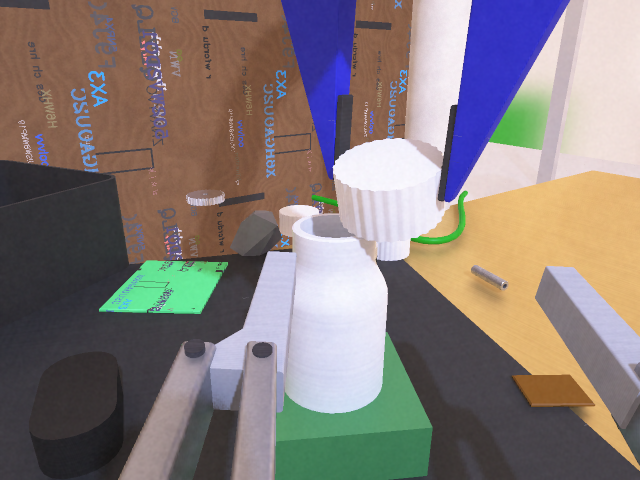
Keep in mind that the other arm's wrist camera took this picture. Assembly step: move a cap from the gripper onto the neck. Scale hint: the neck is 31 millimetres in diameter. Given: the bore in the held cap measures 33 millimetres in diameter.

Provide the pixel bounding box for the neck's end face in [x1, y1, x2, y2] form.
[293, 213, 374, 240]

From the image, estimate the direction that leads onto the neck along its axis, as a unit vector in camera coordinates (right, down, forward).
[0.00, 0.93, 0.36]

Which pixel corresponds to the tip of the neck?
x=334, y=225

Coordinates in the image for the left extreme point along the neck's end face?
x=294, y=224

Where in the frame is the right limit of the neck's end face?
x=375, y=227

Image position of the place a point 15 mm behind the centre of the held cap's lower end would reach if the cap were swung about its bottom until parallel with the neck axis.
x=393, y=169

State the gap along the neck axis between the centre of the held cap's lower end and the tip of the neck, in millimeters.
6 mm

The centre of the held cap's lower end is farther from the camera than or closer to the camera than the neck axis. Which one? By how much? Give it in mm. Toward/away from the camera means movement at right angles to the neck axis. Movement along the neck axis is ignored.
0 mm

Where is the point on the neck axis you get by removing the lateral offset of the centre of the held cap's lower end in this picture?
x=334, y=209

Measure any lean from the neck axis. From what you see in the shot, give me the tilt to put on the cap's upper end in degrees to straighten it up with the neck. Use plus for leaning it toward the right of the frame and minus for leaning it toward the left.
7.4°

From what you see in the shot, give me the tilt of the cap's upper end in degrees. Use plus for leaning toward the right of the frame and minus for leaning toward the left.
-7.4°

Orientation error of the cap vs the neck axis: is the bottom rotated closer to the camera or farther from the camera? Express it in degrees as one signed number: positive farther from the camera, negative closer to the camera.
16.2

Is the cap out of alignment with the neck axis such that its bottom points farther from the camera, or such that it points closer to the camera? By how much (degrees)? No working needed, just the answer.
farther, 16.2°

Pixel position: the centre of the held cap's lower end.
x=391, y=211

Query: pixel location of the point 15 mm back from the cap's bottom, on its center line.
x=388, y=174

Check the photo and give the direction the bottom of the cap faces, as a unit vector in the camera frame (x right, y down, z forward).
[0.15, 0.80, 0.59]

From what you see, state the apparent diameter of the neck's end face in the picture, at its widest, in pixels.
81 px

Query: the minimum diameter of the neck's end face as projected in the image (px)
27 px

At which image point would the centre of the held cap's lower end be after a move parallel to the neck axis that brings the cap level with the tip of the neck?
x=390, y=228
